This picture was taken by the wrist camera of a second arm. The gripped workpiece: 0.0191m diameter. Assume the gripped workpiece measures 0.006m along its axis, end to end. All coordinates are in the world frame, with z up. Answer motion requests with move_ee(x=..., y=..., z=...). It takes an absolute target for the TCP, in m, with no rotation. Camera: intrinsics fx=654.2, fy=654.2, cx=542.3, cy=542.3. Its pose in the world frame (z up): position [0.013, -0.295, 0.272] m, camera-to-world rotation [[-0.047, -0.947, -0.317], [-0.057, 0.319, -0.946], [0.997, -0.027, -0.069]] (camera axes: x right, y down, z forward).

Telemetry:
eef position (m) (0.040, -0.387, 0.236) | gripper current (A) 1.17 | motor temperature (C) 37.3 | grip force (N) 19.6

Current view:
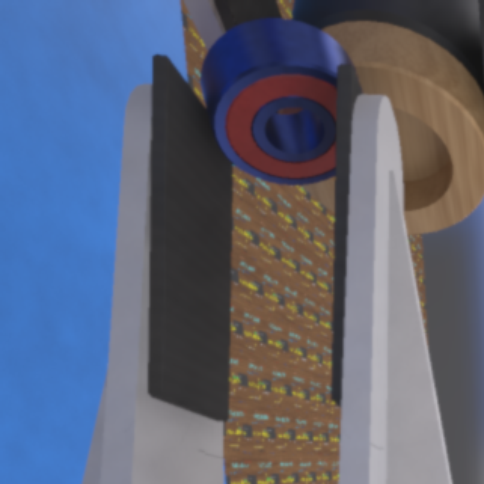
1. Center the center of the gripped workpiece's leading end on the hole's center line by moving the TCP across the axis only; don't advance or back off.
move_ee(x=0.032, y=-0.399, z=0.244)
